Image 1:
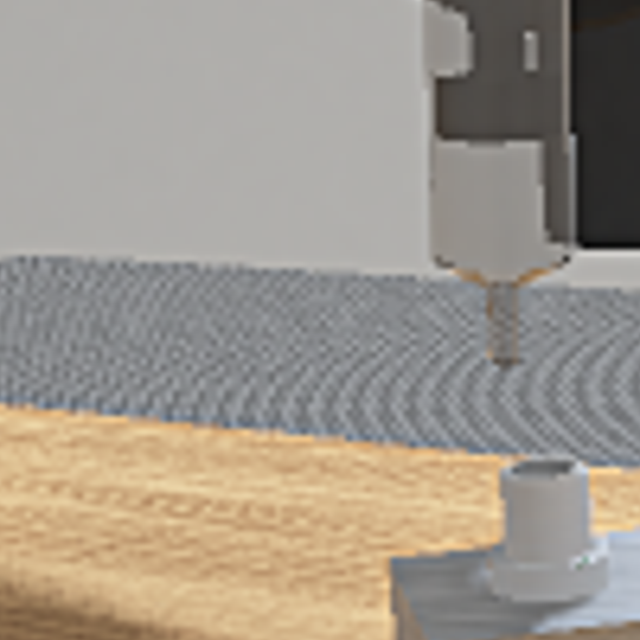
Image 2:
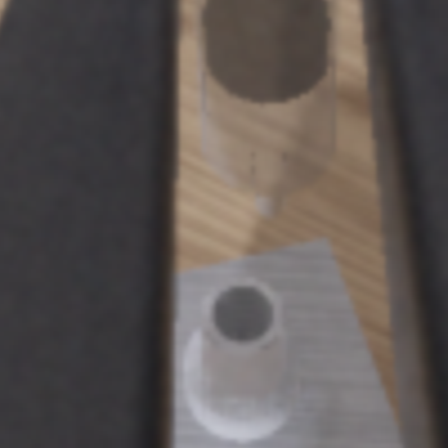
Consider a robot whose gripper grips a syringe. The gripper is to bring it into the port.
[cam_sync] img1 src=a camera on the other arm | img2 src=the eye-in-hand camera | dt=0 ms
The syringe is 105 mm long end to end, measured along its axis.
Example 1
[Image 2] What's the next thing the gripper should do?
Shift the syringe 3 mm left and 5 mm towards the camera. Then slide it straight in.
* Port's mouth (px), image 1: (543, 468)
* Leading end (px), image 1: (506, 363)
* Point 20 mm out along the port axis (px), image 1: (533, 294)
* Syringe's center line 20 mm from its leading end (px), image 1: (501, 183)
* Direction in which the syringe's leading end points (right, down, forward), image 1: [0.01, 0.96, 0.29]
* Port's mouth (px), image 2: (243, 313)
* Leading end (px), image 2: (269, 206)
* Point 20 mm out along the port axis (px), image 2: (245, 202)
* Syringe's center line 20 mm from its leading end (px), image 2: (267, 87)
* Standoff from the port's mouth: 13 mm
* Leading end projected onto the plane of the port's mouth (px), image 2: (267, 279)
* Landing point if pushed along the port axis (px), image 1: (513, 480)

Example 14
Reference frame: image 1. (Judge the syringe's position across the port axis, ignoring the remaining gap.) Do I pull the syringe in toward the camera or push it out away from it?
Push it out away from the camera, 4 mm.
